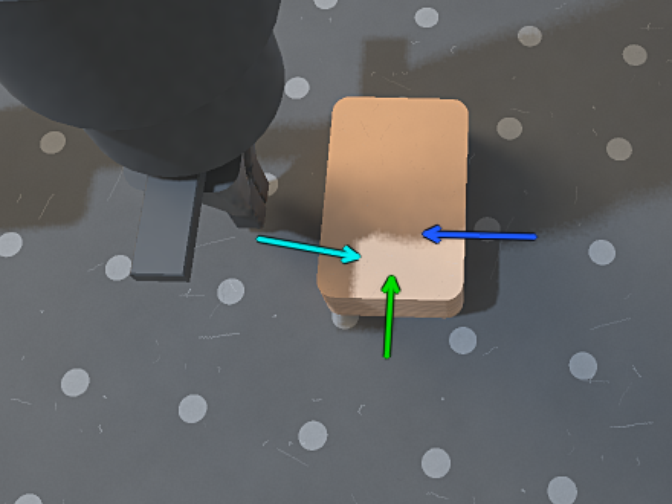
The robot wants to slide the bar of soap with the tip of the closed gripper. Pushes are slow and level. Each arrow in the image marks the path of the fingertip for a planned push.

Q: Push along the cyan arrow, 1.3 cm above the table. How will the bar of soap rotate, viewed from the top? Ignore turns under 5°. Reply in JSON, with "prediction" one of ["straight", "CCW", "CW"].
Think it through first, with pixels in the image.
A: The push goes from [258, 238] to [356, 256].
In the image, it goes mostly right.
The center of mass is at [397, 206].
The push's line passes below the center of mass.
Pushing right, below the center of mass, turns it counterclockwise.
Answer: {"prediction": "CCW"}
